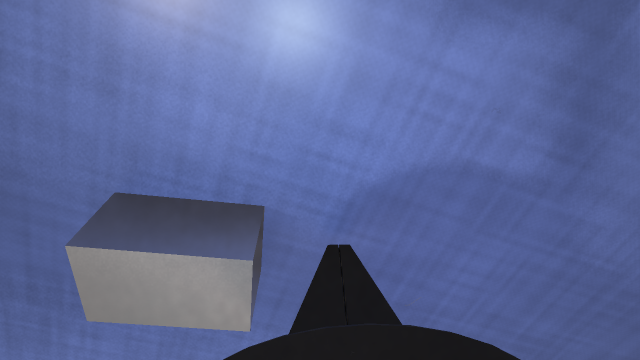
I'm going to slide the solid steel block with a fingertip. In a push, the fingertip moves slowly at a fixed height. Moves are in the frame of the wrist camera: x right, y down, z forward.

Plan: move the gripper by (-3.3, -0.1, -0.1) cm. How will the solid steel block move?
It slides along with almost no turn.

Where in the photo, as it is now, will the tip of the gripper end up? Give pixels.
(249, 247)

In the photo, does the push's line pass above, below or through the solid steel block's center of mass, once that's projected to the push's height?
Through it

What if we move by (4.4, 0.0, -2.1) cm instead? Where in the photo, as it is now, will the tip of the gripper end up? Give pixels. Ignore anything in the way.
(478, 262)
